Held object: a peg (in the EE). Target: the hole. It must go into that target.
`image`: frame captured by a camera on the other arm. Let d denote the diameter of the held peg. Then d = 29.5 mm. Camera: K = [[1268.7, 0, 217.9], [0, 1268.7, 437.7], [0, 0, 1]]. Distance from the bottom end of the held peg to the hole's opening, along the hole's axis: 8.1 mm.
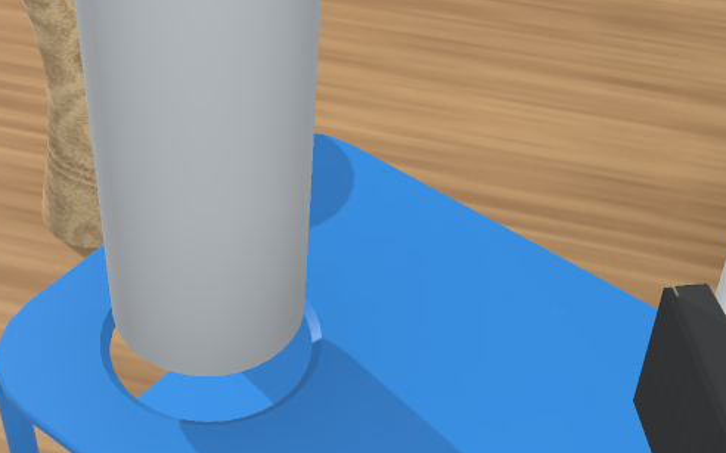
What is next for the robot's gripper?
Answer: It's lined up and straight, so push it straight in.
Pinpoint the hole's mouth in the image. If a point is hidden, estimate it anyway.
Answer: (210, 337)
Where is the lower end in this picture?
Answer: (208, 302)
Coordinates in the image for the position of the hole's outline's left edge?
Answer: (109, 341)
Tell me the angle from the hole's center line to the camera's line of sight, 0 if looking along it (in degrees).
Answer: 42°
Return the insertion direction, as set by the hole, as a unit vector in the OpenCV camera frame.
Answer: [0.02, 0.61, 0.80]
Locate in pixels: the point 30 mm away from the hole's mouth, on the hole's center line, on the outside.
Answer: (205, 194)
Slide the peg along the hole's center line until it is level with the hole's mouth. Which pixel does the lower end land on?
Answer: (209, 338)
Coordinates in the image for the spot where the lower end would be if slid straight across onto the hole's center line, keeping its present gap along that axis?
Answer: (209, 302)
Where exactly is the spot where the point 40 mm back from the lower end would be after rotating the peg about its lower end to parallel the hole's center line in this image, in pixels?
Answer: (200, 87)
